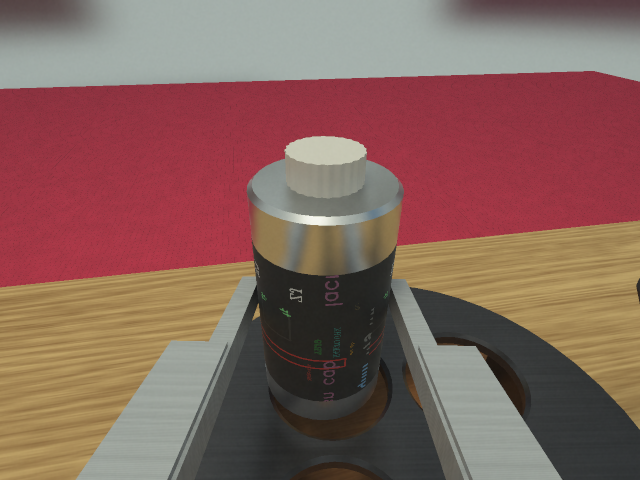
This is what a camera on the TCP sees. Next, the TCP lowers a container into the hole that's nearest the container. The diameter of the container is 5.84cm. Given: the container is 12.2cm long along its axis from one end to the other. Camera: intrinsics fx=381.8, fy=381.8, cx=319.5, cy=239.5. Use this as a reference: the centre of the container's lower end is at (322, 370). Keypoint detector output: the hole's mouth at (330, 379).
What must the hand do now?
Move the container 4.4 mm right and 3.0 mm towards the camera. Then guide it straight in.
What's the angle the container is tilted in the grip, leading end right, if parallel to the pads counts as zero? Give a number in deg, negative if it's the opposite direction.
0
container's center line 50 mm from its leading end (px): (323, 300)
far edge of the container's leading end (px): (323, 332)
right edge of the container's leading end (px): (373, 372)
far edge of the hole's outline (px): (330, 336)
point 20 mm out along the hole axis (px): (331, 354)
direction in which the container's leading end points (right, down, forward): [-0.01, 0.83, 0.55]
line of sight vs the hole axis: 36 degrees
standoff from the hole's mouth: 3.6 mm
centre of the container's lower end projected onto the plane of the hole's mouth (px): (322, 374)
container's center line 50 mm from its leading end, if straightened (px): (323, 300)
